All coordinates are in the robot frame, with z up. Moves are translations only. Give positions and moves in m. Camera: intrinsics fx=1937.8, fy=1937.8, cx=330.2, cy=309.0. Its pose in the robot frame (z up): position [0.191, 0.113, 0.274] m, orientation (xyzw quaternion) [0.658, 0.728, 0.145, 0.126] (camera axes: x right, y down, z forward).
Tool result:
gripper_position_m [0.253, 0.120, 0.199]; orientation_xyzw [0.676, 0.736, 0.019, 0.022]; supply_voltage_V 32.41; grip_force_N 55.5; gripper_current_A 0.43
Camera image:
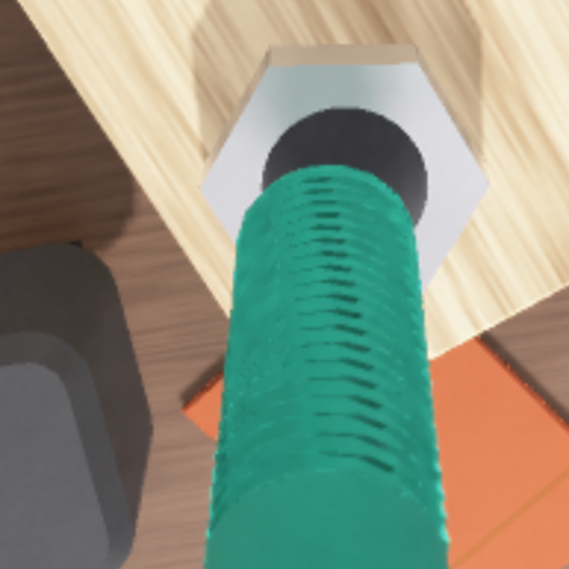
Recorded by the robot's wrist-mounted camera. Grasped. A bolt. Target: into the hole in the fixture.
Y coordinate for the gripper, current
0.120
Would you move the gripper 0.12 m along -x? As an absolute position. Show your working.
Now at [0.253, 0.120, 0.199]
Move by [-0.120, 0.000, 0.000]
x: 0.253 - 0.120 = 0.133
y: 0.120 + 0.000 = 0.120
z: 0.199 + 0.000 = 0.199
Answer: [0.133, 0.120, 0.199]
